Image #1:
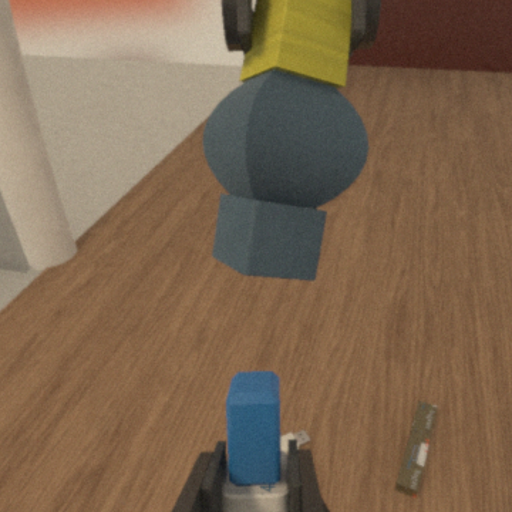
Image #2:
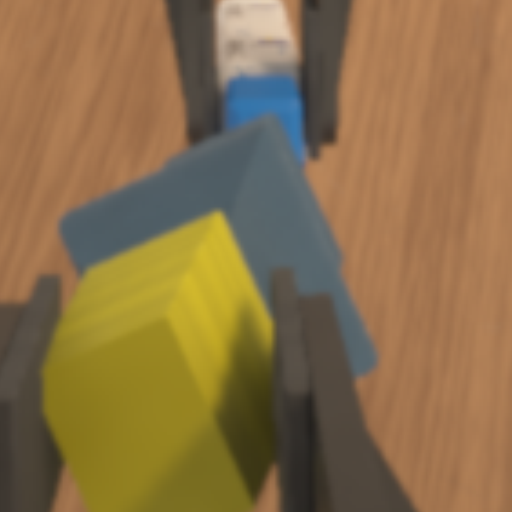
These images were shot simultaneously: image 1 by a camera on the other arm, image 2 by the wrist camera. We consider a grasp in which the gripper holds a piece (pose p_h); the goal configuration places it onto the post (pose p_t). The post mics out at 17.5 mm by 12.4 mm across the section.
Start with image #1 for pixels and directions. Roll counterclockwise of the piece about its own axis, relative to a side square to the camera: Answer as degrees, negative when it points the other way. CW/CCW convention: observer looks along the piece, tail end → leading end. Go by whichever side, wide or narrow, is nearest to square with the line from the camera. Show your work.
Across its leading end, its midline runs from [225, 265] to [294, 271]
Square to the camera, that would run from [223, 262] to [298, 274]
So it's rolled about 24° counterclockwise
=> +24
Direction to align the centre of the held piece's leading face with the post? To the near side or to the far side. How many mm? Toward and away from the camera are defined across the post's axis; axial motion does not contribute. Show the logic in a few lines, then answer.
Image #1: leading end at [261, 268], post at [253, 381]
Image #2: leading end at [254, 210], post at [265, 155]
Let g be the gap along the axis, d the offset away from image #1's camera, and s the offset to the right in image #1
s ≈ 2.5 mm
In image #1 it looks 26.0 mm out along the axis: 0.93 g + 0.37 d = 26.0
In image #2 it looks 7.1 mm out along the axis: 0.25 g + 0.97 d - 0.05 s = 7.1
Solving: g = 27.8 mm, d = 0.3 mm
=> Near side, 0.3 mm
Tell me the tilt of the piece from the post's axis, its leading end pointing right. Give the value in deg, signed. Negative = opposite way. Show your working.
Leading end at [261, 268]
50 mm back along its center line: [295, 47]
If it were straight, that would be at [255, 44]
The difference has a component of 39.9 px right
At about 4.52 px/mm, that's 39.9 / 4.52 = 8.8 mm
Its tail end leans asin(8.8 / 50) = 10° that way, so its leading end points left
=> -10
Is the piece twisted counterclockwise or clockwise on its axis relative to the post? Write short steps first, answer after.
Across its leading end, its midline runs from [225, 265] to [294, 271]
Matched to the post, that would run from [223, 262] to [298, 274]
So it's rolled about 25° counterclockwise
=> Counterclockwise
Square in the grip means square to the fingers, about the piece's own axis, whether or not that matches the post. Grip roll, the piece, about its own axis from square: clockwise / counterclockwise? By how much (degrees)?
Counterclockwise, 25 degrees
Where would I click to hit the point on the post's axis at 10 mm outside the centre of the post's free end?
[252, 341]
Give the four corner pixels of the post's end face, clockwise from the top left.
[238, 371], [272, 370], [271, 392], [233, 393]
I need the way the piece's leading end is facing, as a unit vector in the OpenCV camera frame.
[-0.16, 0.98, 0.14]
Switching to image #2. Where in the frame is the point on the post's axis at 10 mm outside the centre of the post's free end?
[267, 172]
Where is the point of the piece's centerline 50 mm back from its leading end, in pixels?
[178, 363]
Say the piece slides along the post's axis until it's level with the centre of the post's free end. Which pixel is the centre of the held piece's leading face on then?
[250, 157]
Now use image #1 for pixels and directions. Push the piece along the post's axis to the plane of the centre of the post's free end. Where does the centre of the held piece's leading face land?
[264, 380]
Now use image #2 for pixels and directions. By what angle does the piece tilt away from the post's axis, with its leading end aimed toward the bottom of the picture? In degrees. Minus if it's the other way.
-1
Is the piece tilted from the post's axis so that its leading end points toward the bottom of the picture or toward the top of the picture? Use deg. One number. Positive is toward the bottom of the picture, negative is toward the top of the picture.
-1
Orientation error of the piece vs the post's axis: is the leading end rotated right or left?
Right
